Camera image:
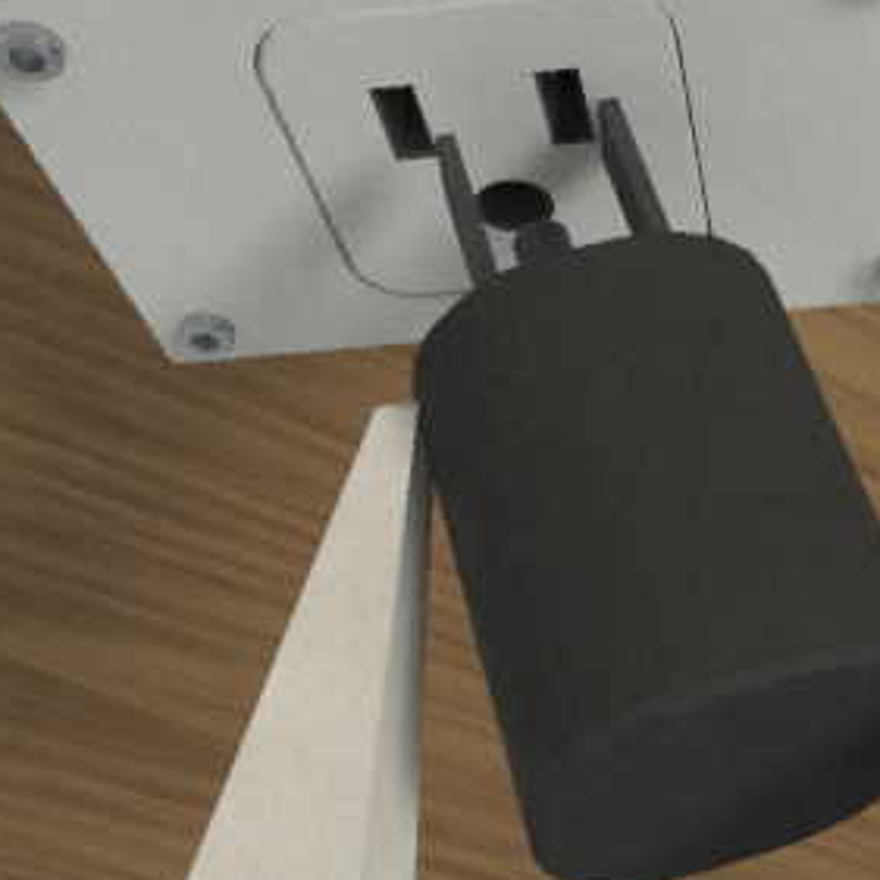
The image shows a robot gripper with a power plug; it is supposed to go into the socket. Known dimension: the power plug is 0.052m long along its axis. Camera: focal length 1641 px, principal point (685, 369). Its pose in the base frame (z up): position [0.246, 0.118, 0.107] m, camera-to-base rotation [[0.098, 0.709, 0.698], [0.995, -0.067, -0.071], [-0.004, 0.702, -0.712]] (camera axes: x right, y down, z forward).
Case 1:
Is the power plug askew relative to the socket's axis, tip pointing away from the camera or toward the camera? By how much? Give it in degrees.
Away, 4°
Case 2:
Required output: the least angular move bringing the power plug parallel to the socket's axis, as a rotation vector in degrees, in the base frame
[16, 0, -3]
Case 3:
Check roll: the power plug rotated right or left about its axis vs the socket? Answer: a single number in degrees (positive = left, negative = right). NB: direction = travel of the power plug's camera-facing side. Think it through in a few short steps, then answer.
Across its tip, its midline runs from (446, 207) to (619, 167)
Matched to the socket, that would run from (448, 214) to (618, 160)
So it's rolled about 7° right
Answer: -7
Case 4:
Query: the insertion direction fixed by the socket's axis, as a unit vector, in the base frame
[-0.19, 0.00, -0.98]
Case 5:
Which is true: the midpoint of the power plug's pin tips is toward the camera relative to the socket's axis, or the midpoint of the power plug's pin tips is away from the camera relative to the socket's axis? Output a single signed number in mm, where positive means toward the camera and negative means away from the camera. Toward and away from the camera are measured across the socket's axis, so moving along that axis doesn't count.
-0.4
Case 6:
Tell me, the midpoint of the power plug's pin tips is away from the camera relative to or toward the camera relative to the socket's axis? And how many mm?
Away, 0.4 mm
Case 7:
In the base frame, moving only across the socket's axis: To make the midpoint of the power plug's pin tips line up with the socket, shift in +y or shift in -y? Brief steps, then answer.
Move right ≈ -2.9 mm, along [0.21, 0.98, -0.05]
Move away from the camera ≈ -0.4 mm, along [0.96, -0.21, -0.19]
y: -2.9 × 0.98 + -0.4 × -0.21 = -2.8 mm
Answer: -y
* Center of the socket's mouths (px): (498, 159)
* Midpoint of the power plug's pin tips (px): (533, 187)
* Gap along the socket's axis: 2.3 mm
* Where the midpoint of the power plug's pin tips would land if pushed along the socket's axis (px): (534, 165)
